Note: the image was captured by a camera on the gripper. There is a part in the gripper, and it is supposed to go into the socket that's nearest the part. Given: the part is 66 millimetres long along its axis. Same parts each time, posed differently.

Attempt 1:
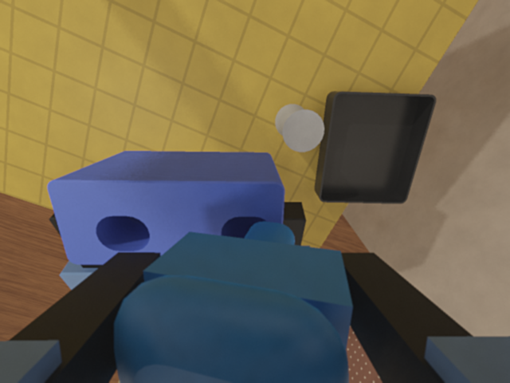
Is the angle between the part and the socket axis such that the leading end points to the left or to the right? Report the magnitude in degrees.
13.9 degrees right

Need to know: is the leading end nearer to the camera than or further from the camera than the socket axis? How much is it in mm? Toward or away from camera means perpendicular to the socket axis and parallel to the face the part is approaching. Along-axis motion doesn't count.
0.8 mm further

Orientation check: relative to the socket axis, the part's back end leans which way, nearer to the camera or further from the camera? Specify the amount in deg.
6.5 degrees nearer
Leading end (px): (271, 237)
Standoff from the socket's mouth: 2.5 mm

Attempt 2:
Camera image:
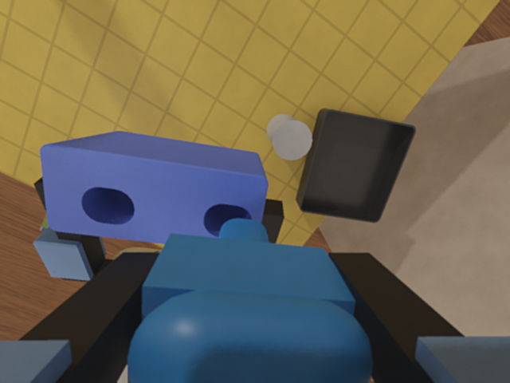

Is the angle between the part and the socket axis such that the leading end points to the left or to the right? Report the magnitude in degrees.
1.7 degrees left

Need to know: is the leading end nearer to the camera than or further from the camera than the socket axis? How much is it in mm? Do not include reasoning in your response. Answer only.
0.3 mm further

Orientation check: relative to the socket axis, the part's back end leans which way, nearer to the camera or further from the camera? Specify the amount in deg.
1.3 degrees nearer
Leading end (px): (243, 233)
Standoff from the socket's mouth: 9.6 mm

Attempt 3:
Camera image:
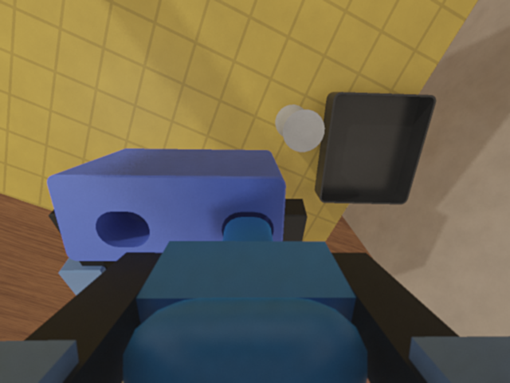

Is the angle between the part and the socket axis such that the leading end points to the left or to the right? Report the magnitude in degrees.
0.0 degrees

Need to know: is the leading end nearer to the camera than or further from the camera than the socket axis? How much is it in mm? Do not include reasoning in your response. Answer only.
0.0 mm

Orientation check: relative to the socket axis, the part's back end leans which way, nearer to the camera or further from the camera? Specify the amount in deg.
0.0 degrees
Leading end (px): (247, 231)
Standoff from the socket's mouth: 1.5 mm

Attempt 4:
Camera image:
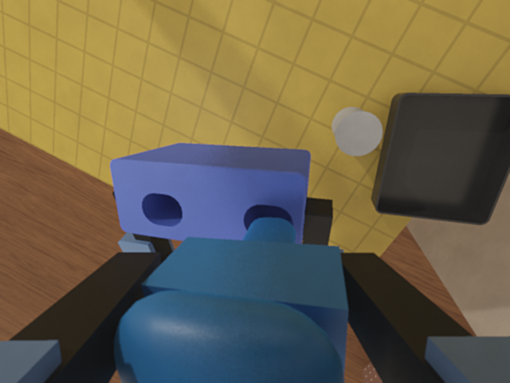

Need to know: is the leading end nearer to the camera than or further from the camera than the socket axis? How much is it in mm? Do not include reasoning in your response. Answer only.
0.2 mm further

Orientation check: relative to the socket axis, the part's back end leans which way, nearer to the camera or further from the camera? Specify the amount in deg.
1.1 degrees further
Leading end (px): (272, 232)
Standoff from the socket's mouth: 5.6 mm

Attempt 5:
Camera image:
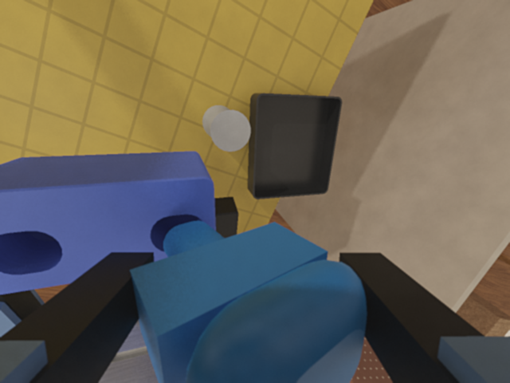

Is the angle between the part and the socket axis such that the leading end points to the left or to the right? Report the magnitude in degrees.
19.2 degrees left

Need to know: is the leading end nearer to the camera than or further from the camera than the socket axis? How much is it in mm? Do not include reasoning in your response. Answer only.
0.1 mm nearer

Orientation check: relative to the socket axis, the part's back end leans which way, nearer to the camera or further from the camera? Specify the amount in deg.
0.9 degrees nearer
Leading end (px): (187, 238)
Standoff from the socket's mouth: 4.9 mm

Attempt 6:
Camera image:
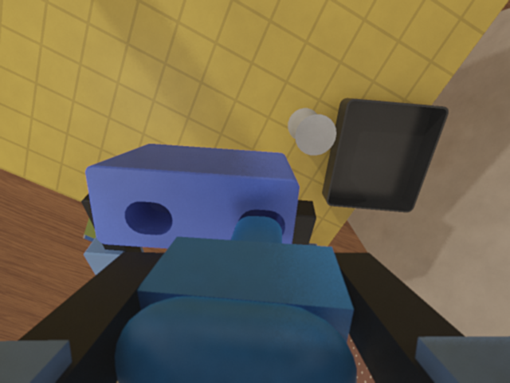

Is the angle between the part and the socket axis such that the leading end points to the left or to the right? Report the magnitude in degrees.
4.5 degrees right

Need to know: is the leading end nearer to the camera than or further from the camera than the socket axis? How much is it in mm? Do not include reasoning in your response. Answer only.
3.5 mm nearer

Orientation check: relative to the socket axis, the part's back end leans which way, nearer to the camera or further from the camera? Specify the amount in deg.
0.6 degrees further
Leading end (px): (258, 231)
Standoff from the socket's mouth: 10.4 mm

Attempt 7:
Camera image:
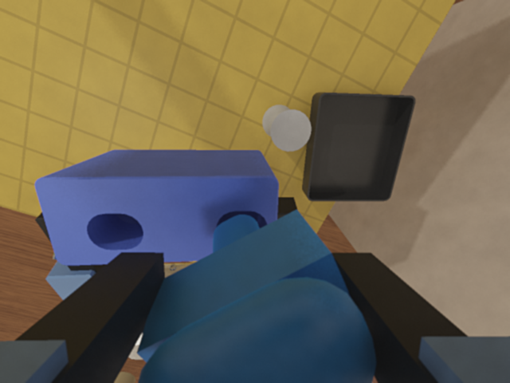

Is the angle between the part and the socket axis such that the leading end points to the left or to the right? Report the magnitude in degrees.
4.3 degrees left

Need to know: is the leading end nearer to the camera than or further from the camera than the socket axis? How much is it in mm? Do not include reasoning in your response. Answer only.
0.4 mm nearer

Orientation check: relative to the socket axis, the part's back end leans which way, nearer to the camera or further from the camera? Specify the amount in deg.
0.1 degrees further
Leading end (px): (236, 232)
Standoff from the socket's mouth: 3.2 mm

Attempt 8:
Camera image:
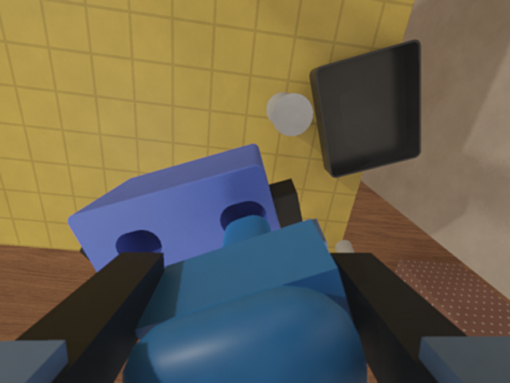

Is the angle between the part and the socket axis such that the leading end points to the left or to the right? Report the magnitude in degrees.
0.0 degrees

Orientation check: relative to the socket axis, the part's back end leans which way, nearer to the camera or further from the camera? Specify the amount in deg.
0.0 degrees
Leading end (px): (247, 231)
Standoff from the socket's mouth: 11.8 mm
